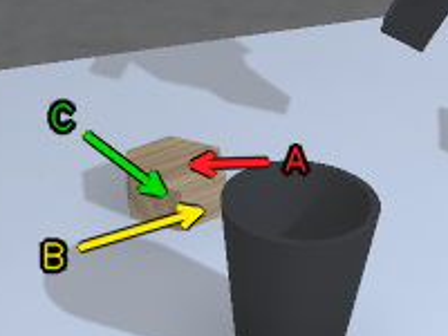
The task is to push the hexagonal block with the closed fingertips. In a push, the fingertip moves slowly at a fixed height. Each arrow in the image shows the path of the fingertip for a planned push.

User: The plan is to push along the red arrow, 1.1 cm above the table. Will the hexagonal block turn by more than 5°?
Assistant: Yes
